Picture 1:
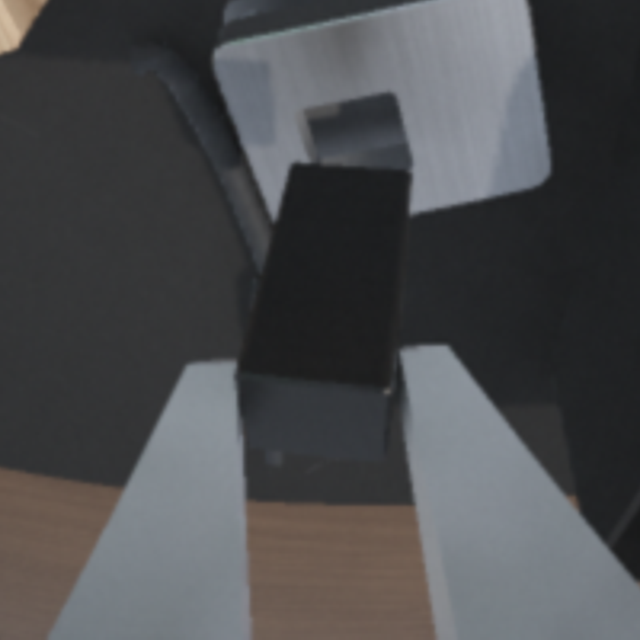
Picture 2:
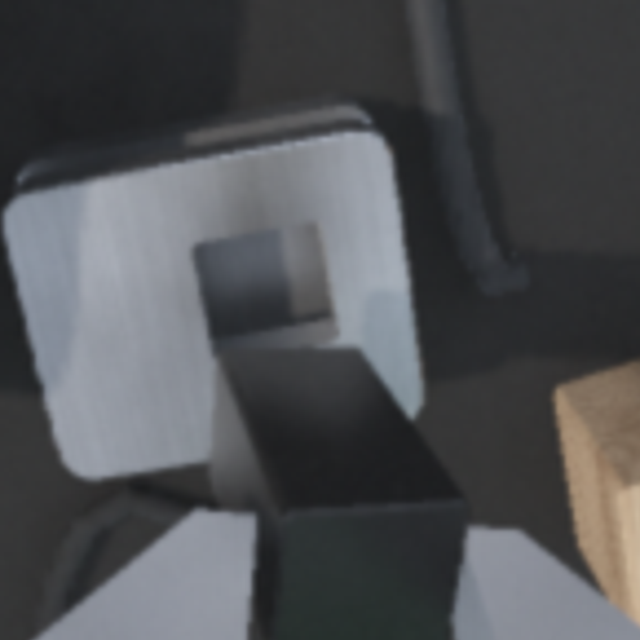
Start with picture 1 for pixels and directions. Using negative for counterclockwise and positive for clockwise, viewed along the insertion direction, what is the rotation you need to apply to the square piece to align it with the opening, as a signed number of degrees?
-13.4°

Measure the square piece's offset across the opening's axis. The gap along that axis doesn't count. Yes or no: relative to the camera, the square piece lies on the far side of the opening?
No

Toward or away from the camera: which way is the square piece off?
Toward the camera

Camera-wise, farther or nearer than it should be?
Nearer

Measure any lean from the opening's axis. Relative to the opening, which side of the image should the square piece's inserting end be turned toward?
Left

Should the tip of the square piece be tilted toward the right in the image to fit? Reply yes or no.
no

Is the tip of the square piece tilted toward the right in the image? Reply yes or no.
yes

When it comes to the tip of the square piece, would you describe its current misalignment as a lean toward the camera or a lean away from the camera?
Toward
